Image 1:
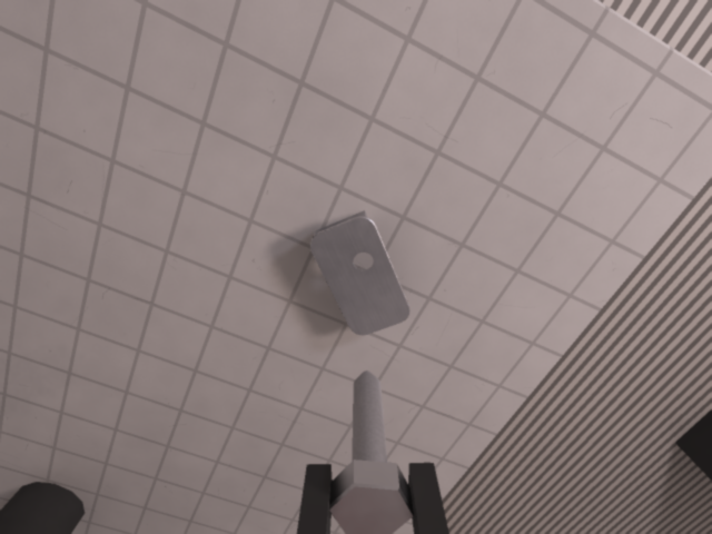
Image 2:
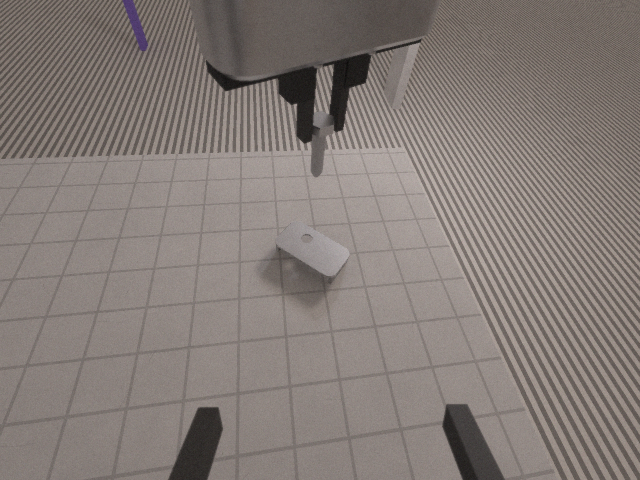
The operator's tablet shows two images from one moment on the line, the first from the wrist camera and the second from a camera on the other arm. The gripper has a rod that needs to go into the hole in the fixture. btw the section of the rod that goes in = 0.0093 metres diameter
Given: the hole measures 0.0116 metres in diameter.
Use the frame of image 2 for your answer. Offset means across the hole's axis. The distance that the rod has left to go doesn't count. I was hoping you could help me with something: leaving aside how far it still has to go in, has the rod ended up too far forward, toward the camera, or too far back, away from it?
forward

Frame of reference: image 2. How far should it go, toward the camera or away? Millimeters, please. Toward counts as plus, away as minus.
-5.5 mm
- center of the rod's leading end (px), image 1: (366, 374)
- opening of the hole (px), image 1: (363, 262)
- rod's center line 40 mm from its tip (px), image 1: (370, 480)
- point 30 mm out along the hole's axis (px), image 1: (364, 284)
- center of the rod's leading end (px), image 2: (316, 176)
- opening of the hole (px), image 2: (306, 238)
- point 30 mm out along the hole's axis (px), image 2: (308, 219)
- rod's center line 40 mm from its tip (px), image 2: (319, 130)
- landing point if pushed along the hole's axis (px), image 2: (310, 243)
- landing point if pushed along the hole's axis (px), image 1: (363, 272)

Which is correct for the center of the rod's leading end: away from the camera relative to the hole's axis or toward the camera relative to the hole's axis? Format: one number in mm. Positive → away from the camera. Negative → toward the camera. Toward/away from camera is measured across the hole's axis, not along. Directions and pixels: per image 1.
6.7

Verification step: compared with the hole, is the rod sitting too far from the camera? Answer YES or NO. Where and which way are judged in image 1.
YES
